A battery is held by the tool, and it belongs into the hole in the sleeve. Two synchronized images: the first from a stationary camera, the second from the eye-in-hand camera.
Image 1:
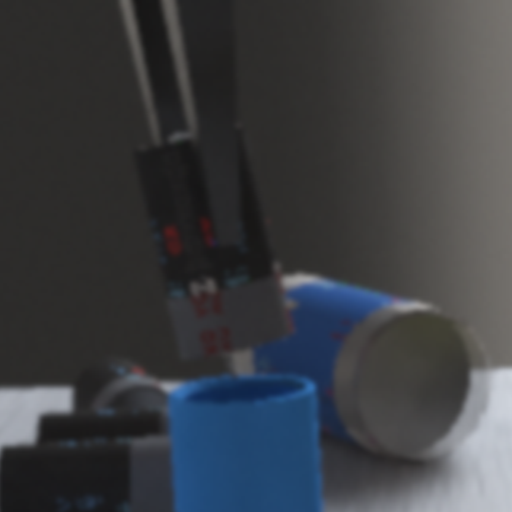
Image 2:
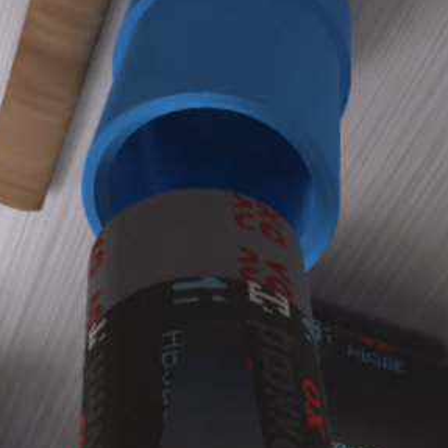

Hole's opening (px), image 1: (241, 389)
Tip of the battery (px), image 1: (238, 345)
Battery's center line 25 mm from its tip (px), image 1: (217, 260)
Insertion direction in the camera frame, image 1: [0.06, 1.00, 0.07]
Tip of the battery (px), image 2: (195, 267)
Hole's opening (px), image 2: (209, 204)
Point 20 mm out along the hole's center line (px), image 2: (195, 284)
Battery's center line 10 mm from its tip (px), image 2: (198, 316)
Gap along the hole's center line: 11.8 mm
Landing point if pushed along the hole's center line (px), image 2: (203, 222)
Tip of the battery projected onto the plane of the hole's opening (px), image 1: (240, 386)

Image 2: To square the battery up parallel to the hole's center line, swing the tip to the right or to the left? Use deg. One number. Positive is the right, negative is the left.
9

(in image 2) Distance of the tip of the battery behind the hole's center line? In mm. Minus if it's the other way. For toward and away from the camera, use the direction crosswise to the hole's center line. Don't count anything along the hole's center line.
3.7

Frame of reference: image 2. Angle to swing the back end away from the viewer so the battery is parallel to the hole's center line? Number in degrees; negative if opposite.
-5

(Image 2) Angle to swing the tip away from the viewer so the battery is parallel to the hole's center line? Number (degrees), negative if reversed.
5
